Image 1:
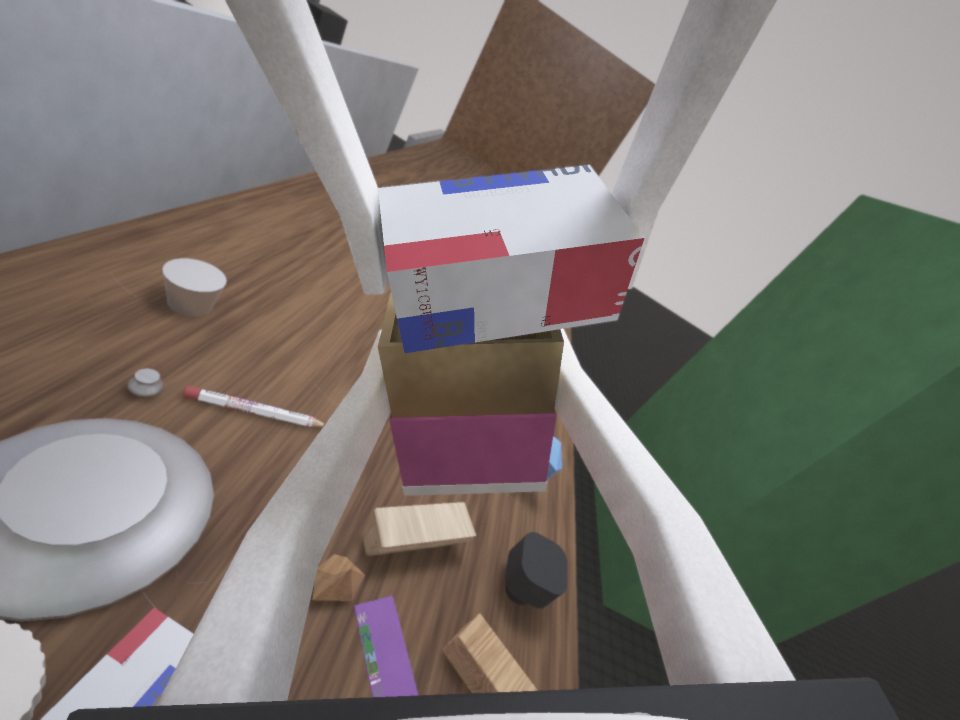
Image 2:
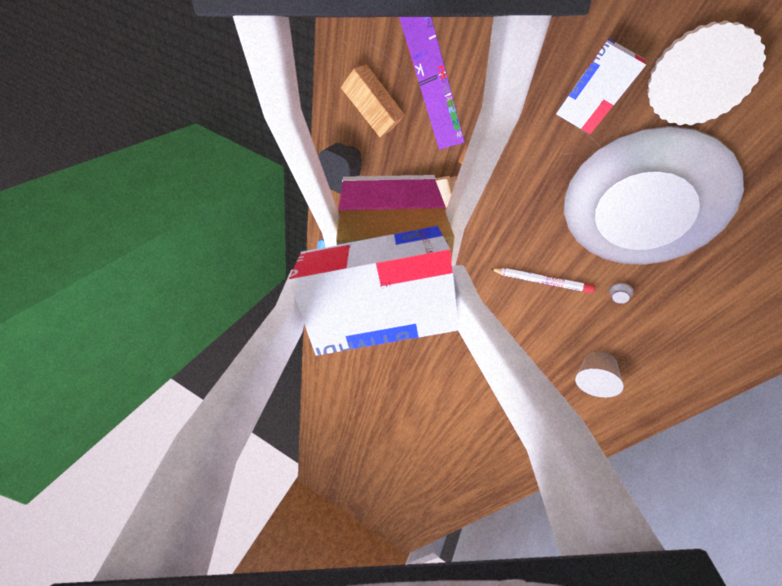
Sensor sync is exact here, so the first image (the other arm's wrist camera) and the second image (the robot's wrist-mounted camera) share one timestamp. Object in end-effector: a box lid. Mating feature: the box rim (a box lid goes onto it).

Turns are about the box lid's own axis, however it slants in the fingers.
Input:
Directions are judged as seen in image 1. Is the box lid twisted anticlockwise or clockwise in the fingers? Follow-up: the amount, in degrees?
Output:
Anticlockwise, 10°
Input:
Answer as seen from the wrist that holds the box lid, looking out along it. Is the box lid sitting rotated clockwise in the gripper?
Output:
No
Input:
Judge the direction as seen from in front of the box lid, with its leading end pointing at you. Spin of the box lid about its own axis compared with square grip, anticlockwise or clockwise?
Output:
Clockwise
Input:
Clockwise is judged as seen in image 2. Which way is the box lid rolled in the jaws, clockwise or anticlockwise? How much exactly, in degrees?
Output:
Anticlockwise, 10°
